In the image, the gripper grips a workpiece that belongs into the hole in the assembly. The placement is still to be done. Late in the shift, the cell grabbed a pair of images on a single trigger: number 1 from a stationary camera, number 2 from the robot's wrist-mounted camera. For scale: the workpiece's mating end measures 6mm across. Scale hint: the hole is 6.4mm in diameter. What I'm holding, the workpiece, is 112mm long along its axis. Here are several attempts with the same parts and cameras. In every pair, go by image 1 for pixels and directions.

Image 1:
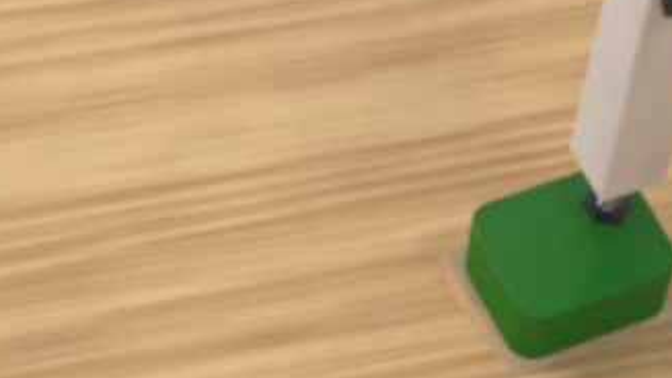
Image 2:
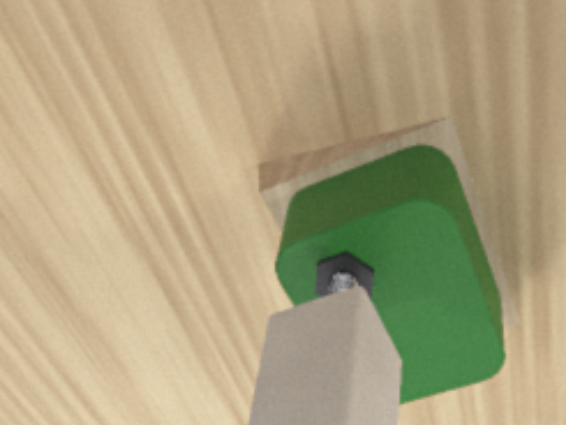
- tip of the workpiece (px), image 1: [608, 202]
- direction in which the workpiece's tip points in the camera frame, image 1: [-0.17, 0.47, 0.86]

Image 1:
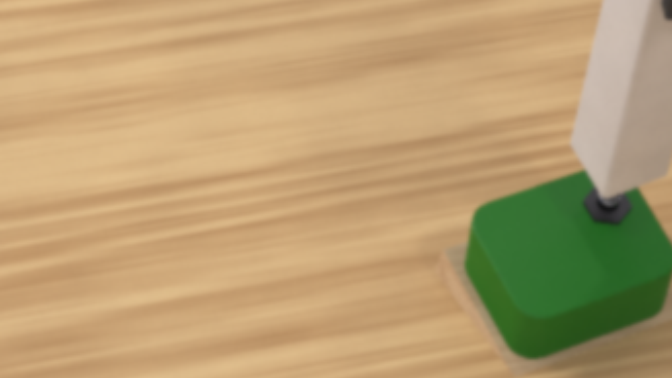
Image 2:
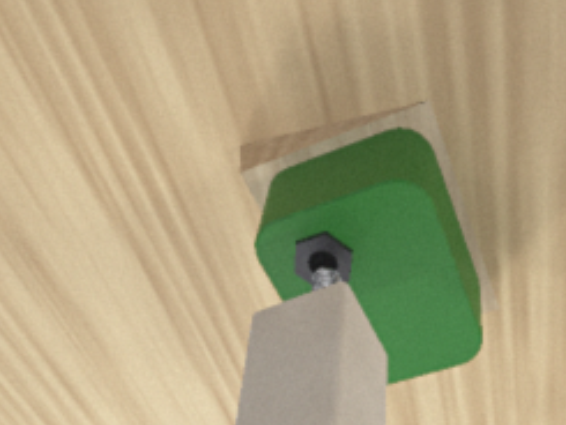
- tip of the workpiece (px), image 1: [609, 196]
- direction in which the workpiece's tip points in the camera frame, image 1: [-0.17, 0.44, 0.88]

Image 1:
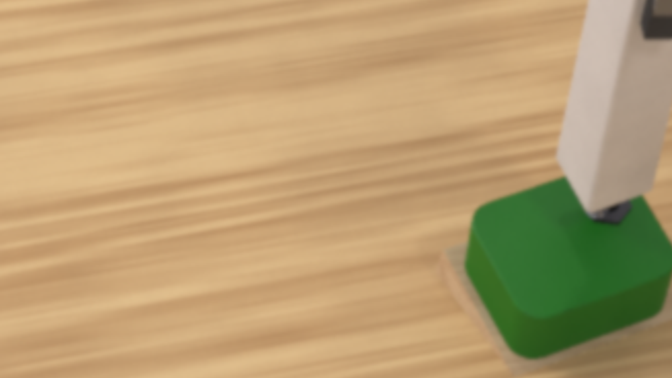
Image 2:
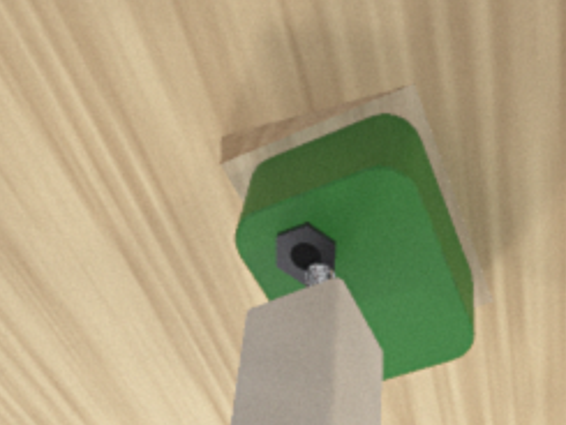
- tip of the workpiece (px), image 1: [596, 209]
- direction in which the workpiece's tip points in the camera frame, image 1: [-0.16, 0.43, 0.89]
